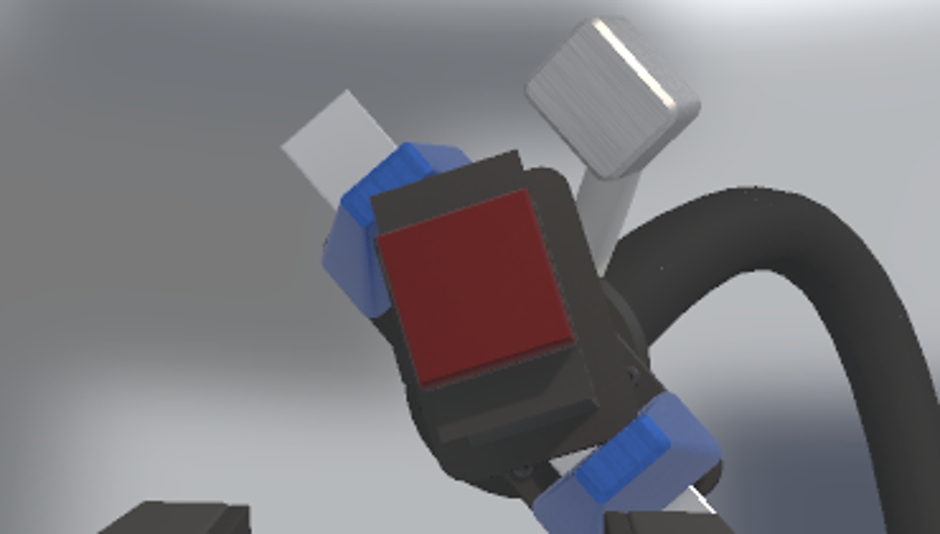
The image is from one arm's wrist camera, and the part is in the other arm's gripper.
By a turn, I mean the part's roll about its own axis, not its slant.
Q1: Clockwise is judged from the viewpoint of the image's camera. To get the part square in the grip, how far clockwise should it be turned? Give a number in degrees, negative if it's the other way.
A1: -24

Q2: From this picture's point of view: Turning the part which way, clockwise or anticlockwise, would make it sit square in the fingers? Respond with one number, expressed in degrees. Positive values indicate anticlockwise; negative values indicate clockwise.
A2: 24

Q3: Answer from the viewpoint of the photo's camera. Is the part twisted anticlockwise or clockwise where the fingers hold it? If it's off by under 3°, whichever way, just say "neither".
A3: clockwise
